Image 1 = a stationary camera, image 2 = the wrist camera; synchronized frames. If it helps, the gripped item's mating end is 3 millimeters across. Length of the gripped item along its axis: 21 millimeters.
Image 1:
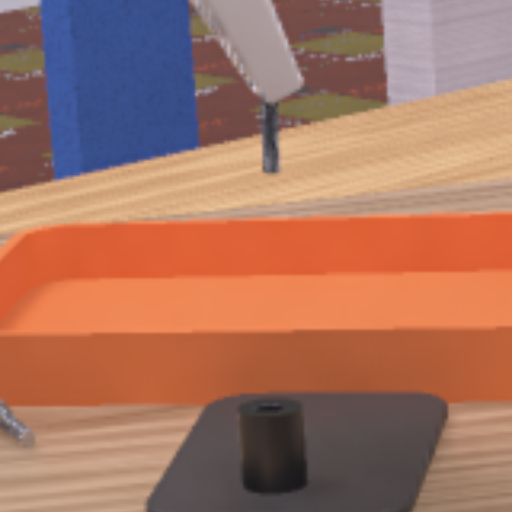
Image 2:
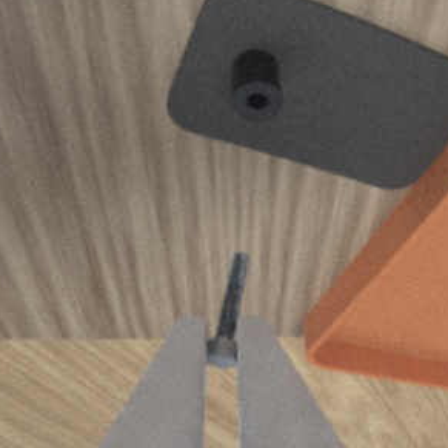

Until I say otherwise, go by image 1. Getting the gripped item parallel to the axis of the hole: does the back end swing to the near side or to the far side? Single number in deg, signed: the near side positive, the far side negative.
-10

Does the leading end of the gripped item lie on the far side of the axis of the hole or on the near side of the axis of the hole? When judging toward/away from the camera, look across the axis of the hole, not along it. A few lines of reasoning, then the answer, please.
Image 1: tip at (271,171), hole at (269,407)
Image 2: tip at (241,256), hole at (257,102)
Let g be the gap along the axis, d the offset away from image 1's camera, and s the offset to the right in image 1
s ≈ 3.1 mm
In image 1 it looks 38.3 mm out along the axis: 0.96 g + 0.27 d = 38.3
In image 2 it looks -4.6 mm across the axis (right is positive): 0.96 d - 0.27 s = -4.6
Solving: g = 41.0 mm, d = -3.9 mm
Answer: near side
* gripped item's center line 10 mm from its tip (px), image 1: (269,114)
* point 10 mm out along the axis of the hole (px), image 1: (265,349)
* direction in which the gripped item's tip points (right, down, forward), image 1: [0.07, 0.94, 0.33]
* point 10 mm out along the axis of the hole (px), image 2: (259,131)
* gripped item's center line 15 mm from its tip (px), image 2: (226,330)
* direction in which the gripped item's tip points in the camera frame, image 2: [0.17, -0.80, 0.58]
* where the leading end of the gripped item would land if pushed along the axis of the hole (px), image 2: (236,111)
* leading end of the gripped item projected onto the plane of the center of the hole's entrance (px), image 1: (288,412)
